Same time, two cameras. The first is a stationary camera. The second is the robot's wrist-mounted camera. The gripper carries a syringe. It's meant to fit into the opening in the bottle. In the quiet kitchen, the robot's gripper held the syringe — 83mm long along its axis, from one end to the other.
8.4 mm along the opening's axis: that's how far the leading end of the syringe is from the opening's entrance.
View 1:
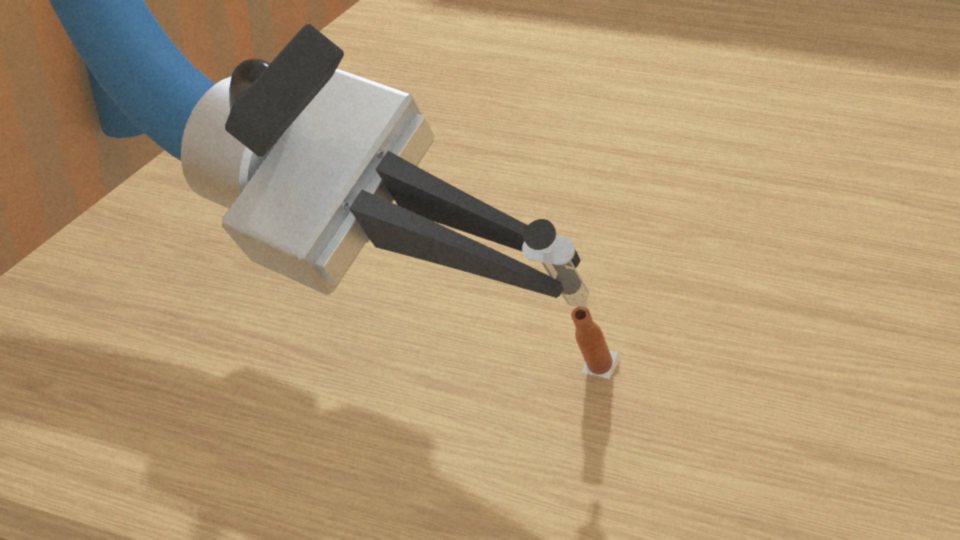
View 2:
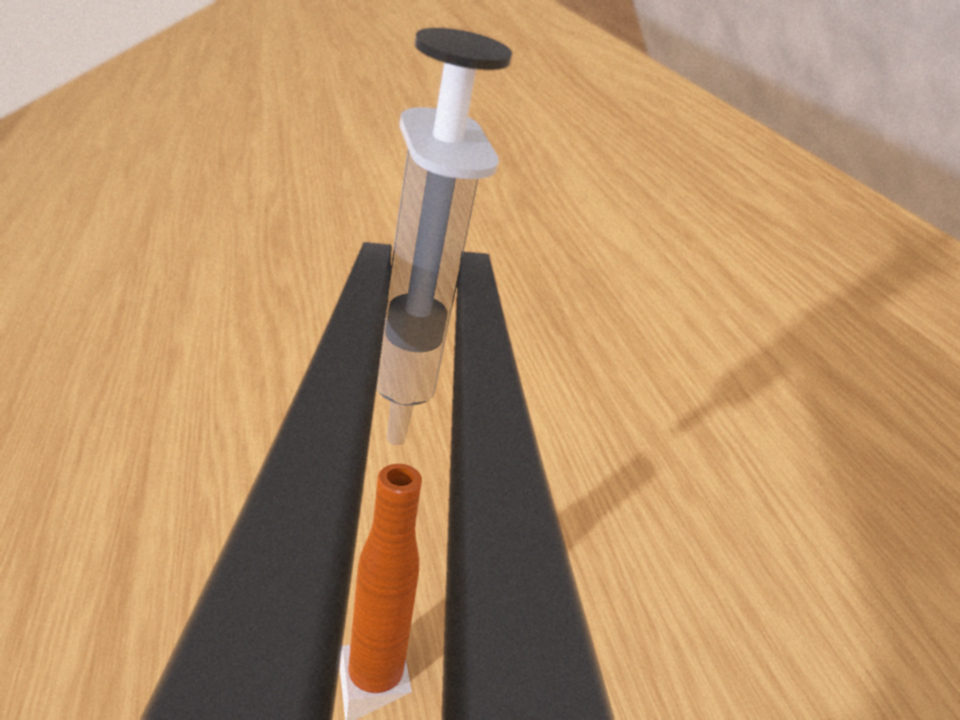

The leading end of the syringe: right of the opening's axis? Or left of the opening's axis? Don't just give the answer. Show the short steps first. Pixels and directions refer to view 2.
Tip at (396, 438), opening at (400, 476)
Gap along the axis ≈ 8.4 mm
Pushed straight in, it lands at (392, 468)
Its miss has a component of 8.4 px left
Scale that way ≈ 4.54 px/mm
Offset = 8.4 / 4.54 = 1.9 mm
So: Left
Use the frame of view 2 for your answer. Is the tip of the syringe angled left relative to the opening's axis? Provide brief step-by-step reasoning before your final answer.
Tip at (396, 438)
50 mm back along its center line: (431, 235)
If it were straight, that would be at (421, 224)
The difference has a component of 11.2 px right
At about 5.55 px/mm, that's 11.2 / 5.55 = 2.0 mm
Its tail end leans asin(2.0 / 50) = 2° that way, so its tip points left
So: Yes
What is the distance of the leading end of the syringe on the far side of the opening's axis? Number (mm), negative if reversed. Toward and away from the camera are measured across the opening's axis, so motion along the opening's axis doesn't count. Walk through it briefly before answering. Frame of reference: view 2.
View 2: tip at (396, 438), opening at (400, 476)
View 1: tip at (583, 306), opening at (580, 314)
Let g be the gap along the axis, d the offset away from view 2's camera, and s the offset to the right in view 2
s ≈ -1.9 mm
In view 2 it looks 8.0 mm out along the axis: 0.75 g + 0.66 d = 8.0
In view 1 it looks 3.0 mm out along the axis: 0.43 g - 0.69 d - 0.59 s = 3.0
Solving: g = 8.4 mm, d = 2.5 mm
So: 2.5
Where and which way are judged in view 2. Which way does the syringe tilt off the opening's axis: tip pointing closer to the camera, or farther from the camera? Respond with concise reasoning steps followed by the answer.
If it were straight, the syringe would be seen about 52° from end-on
It's seen about 47° from end-on
Its tail end leans 52 - 47 = 5° closer to the camera, so its tip points farther from the camera
So: Farther
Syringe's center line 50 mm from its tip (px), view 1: (558, 265)
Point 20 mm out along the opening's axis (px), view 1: (574, 298)
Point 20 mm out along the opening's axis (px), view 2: (409, 403)
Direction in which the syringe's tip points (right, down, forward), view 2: [-0.19, 0.79, 0.59]
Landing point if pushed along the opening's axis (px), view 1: (586, 313)
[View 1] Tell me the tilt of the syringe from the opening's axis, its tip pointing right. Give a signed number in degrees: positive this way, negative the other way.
5
